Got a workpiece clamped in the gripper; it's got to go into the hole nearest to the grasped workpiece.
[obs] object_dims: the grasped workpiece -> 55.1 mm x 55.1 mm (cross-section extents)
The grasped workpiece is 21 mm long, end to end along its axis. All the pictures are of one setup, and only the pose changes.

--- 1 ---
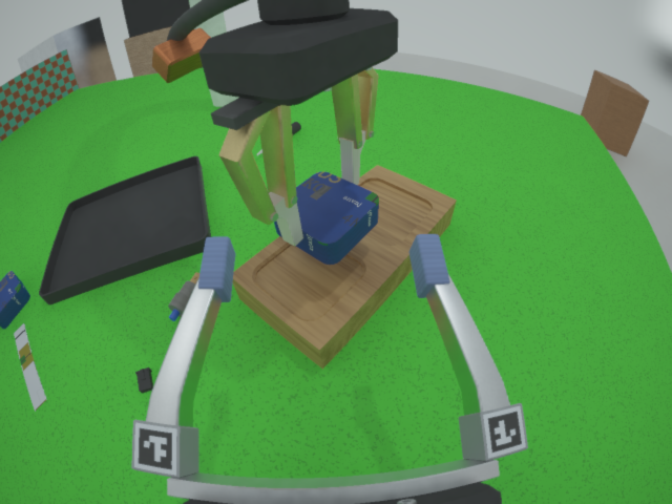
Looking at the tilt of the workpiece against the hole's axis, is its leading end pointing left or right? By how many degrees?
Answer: Right, 2 degrees
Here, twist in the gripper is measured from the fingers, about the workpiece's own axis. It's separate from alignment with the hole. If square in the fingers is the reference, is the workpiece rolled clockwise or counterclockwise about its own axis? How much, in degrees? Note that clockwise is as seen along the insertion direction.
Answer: Clockwise, 4 degrees
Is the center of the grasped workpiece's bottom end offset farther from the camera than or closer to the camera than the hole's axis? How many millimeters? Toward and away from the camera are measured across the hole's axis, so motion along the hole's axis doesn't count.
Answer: Farther, 19 mm
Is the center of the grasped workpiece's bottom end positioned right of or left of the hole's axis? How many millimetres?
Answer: Right, 16 mm
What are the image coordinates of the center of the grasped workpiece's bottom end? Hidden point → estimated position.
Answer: (327, 225)
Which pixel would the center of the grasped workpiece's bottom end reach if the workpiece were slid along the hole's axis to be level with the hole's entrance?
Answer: (328, 249)

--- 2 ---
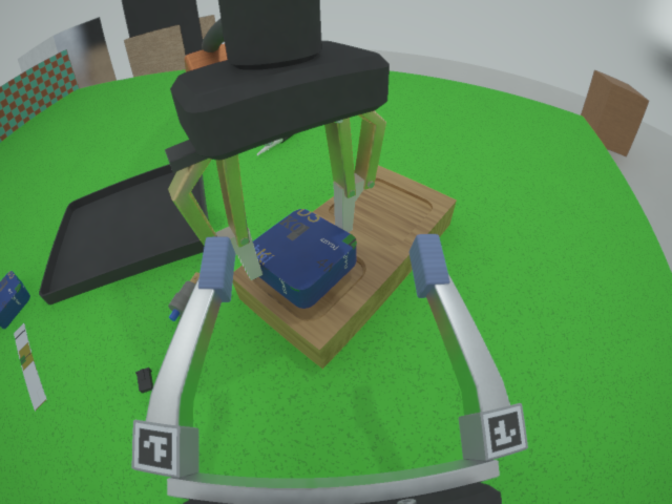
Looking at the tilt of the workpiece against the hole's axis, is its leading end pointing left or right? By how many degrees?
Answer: 0 degrees
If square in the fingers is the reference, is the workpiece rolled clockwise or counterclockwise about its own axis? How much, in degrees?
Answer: Counterclockwise, 16 degrees
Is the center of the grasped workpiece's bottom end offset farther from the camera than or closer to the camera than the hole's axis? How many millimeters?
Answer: Closer, 2 mm
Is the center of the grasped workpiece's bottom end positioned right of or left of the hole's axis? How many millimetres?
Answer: Left, 2 mm
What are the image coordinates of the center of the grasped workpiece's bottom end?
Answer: (304, 265)
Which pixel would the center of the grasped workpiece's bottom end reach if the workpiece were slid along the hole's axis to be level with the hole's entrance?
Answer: (305, 273)

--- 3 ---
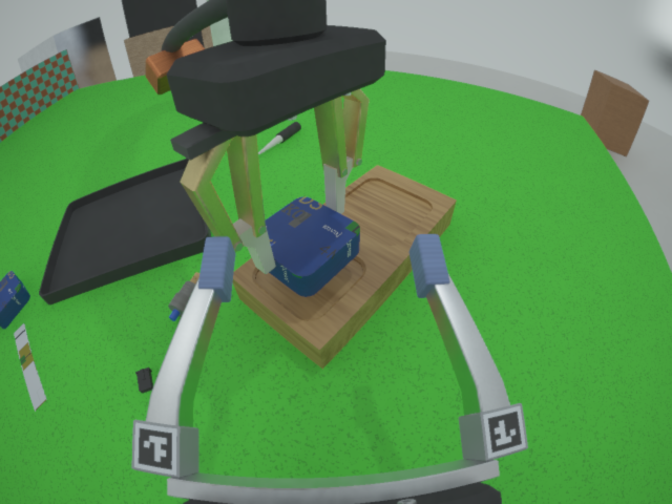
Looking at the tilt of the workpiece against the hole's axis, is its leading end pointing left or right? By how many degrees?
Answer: 0 degrees
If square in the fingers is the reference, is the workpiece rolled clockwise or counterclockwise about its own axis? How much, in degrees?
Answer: 0 degrees
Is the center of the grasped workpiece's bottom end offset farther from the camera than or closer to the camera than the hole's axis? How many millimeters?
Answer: 0 mm
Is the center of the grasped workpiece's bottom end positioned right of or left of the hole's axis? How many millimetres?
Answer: 0 mm
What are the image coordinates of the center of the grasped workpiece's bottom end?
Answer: (306, 253)
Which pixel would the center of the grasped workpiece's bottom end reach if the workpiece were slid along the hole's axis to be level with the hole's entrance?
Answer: (308, 271)

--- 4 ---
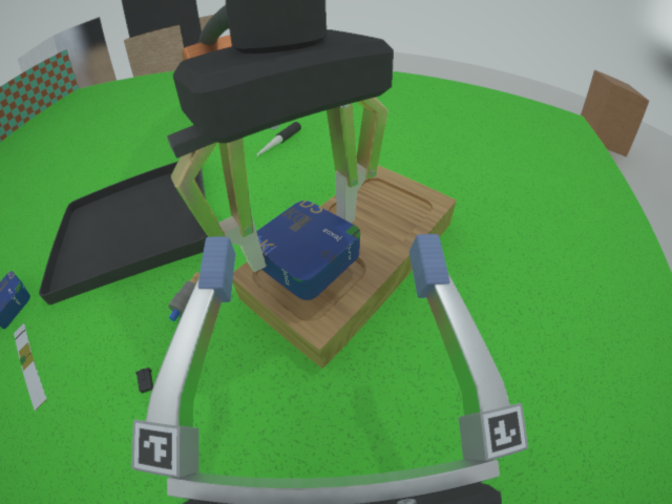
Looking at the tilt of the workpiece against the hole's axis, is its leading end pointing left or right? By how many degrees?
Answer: 0 degrees
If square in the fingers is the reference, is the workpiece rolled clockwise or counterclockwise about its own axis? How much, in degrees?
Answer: Counterclockwise, 14 degrees
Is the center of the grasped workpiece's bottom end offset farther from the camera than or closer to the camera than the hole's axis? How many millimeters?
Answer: 0 mm
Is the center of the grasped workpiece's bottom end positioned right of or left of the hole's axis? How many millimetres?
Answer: 0 mm
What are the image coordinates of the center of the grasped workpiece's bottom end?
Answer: (306, 257)
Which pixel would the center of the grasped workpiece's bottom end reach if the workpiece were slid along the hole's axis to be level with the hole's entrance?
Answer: (308, 271)
